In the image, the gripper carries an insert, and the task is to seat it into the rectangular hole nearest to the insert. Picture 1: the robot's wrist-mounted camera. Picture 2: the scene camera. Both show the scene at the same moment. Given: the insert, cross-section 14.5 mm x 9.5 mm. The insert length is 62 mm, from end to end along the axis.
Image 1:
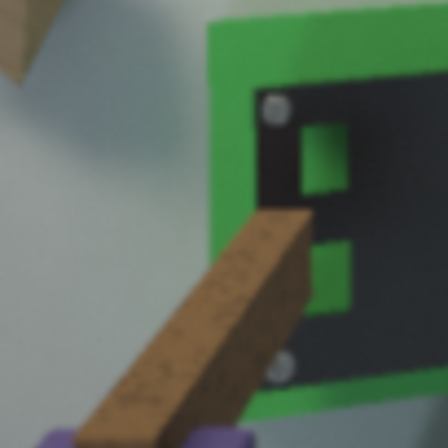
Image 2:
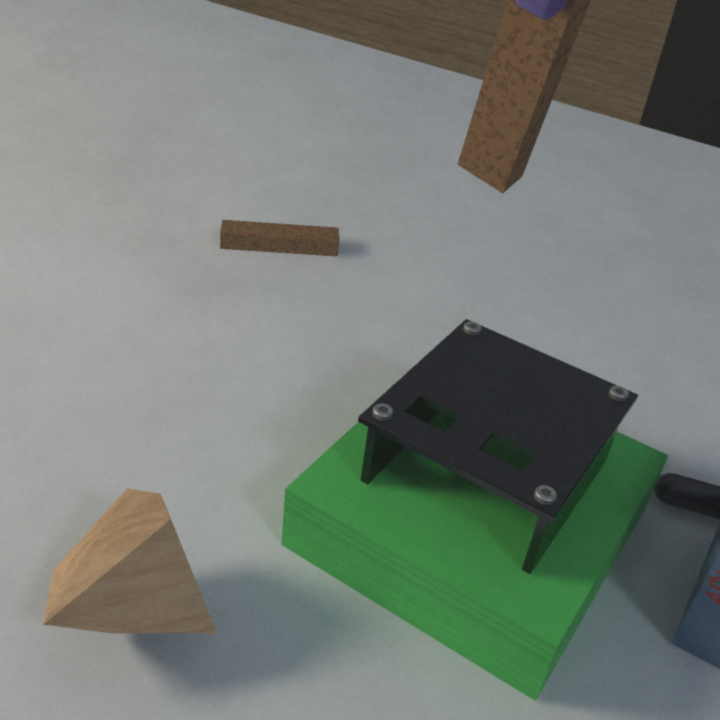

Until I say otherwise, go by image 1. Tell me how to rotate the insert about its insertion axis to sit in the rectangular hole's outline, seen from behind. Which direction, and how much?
Counterclockwise, 3 degrees
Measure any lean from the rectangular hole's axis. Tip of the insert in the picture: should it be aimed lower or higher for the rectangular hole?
lower
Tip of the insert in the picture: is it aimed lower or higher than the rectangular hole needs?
higher
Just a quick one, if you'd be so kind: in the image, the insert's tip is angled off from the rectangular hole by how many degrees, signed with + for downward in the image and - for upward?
-12°
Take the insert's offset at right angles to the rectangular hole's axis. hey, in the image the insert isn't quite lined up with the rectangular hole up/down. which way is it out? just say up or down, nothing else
down
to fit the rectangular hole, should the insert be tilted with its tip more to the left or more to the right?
left
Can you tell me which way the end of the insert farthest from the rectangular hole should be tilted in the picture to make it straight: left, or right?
Right
